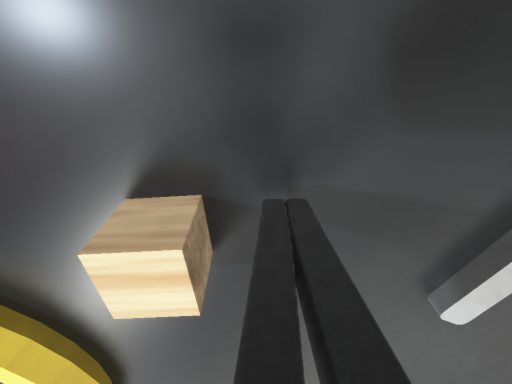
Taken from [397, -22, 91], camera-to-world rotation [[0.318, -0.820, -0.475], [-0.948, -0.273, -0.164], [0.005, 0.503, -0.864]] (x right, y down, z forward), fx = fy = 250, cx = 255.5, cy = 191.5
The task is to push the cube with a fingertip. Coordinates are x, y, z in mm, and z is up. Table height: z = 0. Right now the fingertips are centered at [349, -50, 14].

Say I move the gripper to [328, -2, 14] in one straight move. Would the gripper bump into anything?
Yes

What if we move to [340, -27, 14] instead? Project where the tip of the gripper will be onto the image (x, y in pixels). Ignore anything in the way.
[218, 217]

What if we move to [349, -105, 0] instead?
[392, 228]
